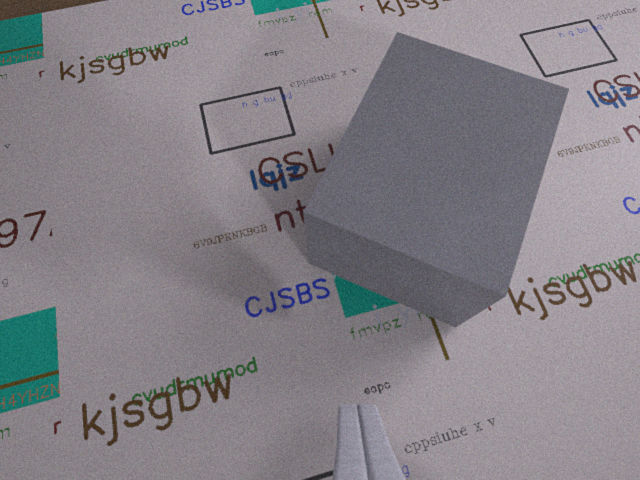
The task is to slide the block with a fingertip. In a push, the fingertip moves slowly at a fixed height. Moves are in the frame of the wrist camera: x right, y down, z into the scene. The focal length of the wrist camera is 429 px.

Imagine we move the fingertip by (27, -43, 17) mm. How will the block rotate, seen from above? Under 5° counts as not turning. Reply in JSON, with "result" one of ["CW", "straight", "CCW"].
{"result": "CCW"}

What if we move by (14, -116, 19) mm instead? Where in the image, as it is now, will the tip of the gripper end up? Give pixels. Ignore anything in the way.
(393, 28)

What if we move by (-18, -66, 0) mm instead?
(293, 176)

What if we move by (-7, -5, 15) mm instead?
(329, 379)
